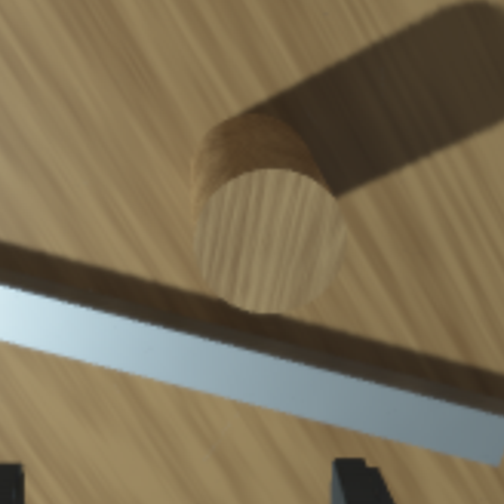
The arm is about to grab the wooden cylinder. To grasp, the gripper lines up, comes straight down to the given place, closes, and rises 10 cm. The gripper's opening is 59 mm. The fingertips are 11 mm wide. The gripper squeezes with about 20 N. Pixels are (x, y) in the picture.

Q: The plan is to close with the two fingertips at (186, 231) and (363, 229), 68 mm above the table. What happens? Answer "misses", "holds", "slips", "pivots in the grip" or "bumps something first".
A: holds
